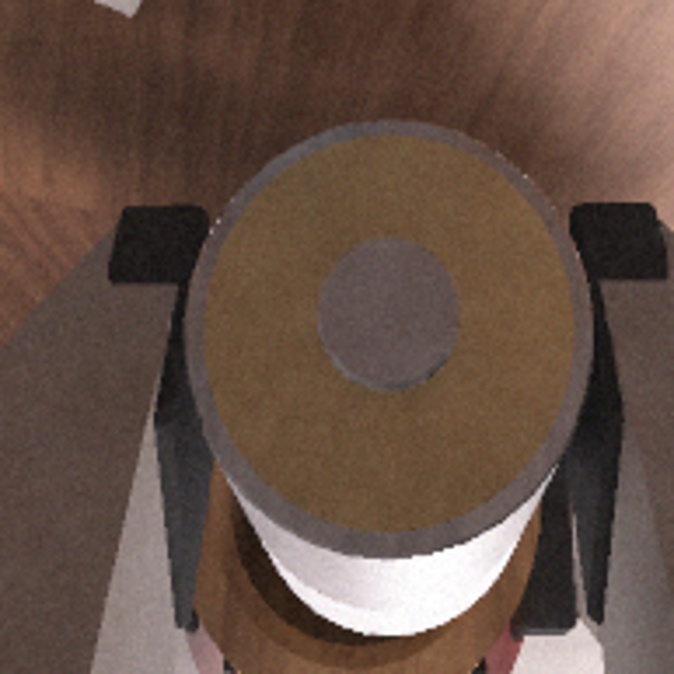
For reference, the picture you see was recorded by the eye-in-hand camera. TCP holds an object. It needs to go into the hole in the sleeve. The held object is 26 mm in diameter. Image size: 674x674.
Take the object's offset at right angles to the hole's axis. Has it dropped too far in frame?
Yes
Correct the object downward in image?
No
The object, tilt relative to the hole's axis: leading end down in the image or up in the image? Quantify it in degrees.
Up, 0.8 degrees
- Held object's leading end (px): (390, 465)
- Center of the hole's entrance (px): (357, 485)
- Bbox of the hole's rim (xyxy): [228, 347, 485, 642]
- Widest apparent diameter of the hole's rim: 296 px
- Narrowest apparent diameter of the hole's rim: 256 px
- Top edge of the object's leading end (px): (391, 318)
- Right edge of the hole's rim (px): (485, 486)
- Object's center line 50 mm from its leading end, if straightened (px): (406, 302)
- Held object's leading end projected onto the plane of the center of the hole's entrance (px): (387, 501)
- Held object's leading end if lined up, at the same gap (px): (357, 448)
